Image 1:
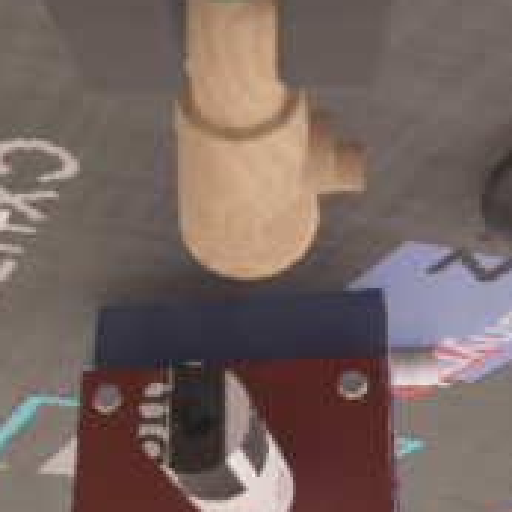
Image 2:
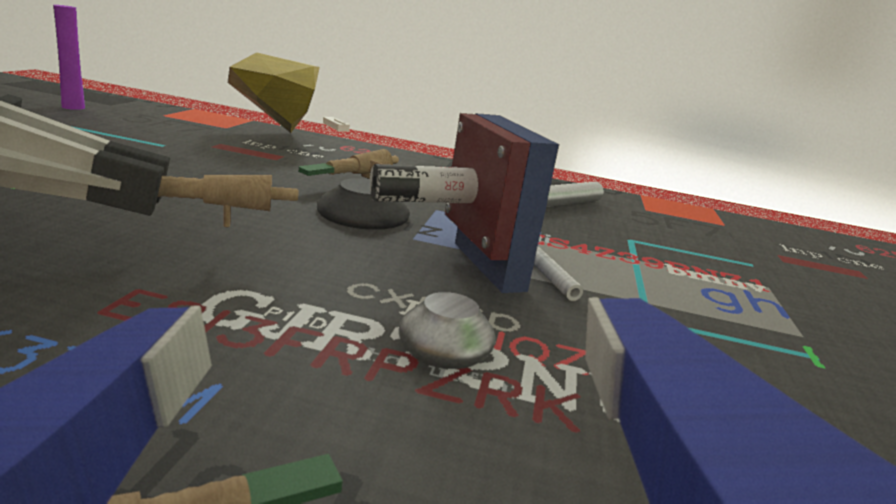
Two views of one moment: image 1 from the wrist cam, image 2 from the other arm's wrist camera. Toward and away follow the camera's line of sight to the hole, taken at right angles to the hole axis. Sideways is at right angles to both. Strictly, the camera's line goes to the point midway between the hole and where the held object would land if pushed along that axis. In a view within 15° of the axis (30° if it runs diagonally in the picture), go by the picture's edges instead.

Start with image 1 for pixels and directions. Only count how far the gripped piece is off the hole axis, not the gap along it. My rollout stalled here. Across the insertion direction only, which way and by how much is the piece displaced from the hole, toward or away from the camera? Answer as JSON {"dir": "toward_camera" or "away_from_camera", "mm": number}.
{"dir": "away_from_camera", "mm": 3}
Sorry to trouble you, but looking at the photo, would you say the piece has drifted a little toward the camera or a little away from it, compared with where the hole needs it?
away
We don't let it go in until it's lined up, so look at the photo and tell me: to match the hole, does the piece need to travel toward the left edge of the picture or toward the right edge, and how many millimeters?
Toward the left edge, 16 mm
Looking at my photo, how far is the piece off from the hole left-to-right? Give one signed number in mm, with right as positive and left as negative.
+16 mm
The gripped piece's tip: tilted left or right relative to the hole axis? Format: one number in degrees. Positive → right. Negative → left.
-7
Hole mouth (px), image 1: (193, 416)
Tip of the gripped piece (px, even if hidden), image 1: (251, 254)
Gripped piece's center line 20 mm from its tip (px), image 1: (245, 173)
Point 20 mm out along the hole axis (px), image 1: (158, 369)
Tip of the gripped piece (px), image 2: (298, 194)
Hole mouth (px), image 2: (374, 182)
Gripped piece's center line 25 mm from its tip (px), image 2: (234, 190)
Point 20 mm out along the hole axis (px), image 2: (326, 181)
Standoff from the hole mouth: 29 mm
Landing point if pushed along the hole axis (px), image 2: (364, 196)
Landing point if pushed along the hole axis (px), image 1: (285, 337)
